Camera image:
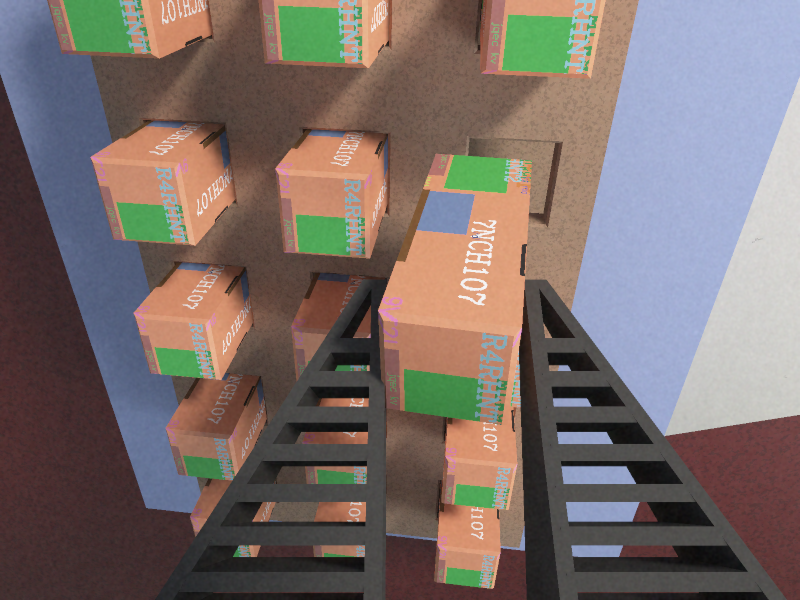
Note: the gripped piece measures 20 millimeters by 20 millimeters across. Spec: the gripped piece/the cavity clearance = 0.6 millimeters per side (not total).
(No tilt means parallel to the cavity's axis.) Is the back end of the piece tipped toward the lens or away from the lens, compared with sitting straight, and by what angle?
Away from the lens, 3.8°
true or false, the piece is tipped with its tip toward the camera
true
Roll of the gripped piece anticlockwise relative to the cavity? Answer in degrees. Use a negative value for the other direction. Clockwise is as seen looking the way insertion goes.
1.2
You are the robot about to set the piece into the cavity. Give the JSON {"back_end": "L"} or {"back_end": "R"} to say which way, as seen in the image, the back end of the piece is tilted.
{"back_end": "L"}
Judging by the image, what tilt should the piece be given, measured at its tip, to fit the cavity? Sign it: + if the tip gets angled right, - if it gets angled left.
-5.6°
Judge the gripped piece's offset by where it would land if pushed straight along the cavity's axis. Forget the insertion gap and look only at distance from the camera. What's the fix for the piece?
Move it away from the camera.
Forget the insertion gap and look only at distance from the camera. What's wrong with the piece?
Too close to the camera.
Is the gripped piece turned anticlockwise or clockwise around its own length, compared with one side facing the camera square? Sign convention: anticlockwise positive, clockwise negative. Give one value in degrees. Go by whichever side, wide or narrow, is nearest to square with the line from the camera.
6.0
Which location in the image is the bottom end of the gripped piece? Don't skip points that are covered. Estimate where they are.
(480, 197)
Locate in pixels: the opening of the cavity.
(508, 183)
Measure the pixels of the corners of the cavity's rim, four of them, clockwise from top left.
(469, 138), (559, 144), (545, 225), (462, 219)
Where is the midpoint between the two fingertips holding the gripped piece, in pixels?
(453, 285)
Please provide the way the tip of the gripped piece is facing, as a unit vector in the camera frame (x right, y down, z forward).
[0.20, -0.60, 0.77]
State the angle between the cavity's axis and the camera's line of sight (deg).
22.2
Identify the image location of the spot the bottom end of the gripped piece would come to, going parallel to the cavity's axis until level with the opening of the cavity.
(480, 169)
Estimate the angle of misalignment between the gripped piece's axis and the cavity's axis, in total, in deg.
6.7
